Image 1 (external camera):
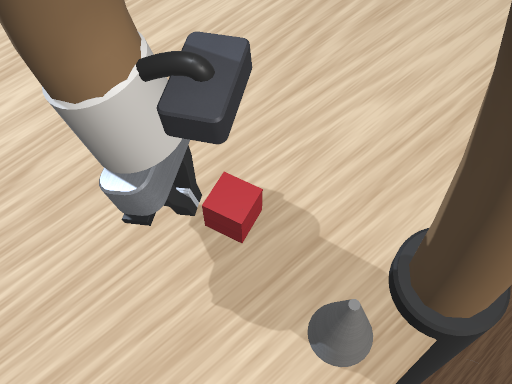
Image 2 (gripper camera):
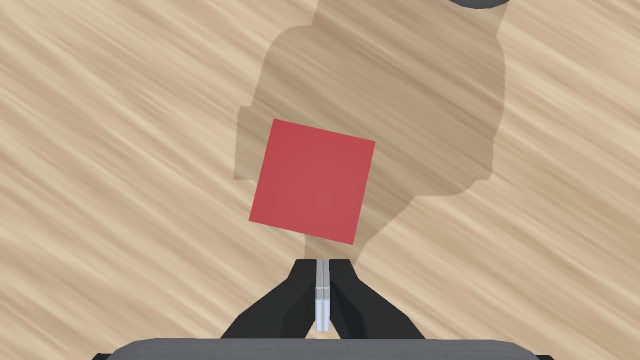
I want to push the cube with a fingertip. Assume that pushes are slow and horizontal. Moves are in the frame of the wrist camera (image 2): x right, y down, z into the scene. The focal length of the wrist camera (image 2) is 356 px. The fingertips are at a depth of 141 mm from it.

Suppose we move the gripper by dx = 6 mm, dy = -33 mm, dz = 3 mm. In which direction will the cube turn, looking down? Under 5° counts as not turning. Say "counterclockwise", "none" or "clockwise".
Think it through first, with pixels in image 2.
The push goes from (322, 278) to (337, 196).
In image 2, it goes mostly up.
The center of mass is at (313, 184).
The push's line passes right of the center of mass.
Pushing up, right of the center of mass, turns it counterclockwise.
Answer: counterclockwise

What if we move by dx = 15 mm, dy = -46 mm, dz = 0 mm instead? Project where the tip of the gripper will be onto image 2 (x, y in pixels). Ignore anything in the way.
(359, 163)

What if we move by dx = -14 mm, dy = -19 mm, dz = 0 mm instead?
(288, 231)

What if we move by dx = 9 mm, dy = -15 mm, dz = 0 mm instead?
(346, 241)

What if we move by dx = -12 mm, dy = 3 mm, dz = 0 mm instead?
(292, 287)
